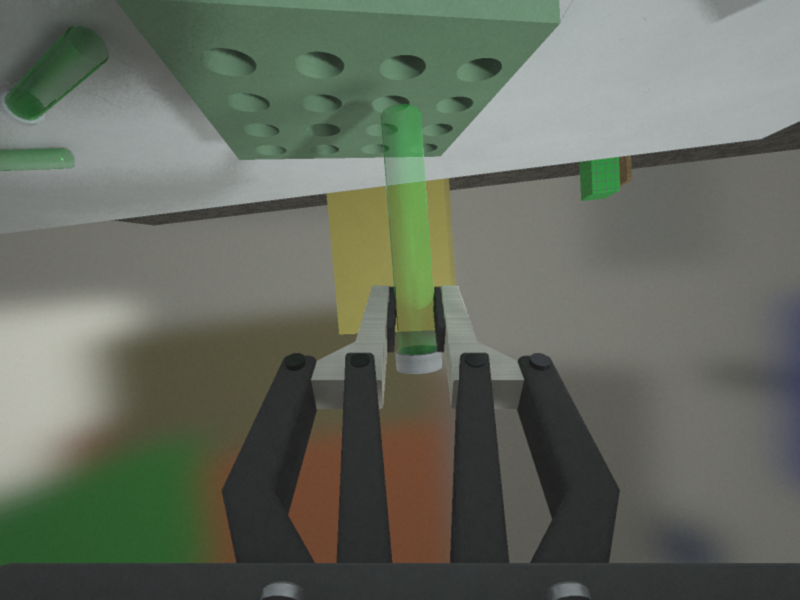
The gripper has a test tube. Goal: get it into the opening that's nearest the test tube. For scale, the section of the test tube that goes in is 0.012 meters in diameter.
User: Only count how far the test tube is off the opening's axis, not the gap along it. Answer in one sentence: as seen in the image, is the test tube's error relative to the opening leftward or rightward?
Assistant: Its error is leftward.
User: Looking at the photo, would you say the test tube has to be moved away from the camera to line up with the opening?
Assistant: No
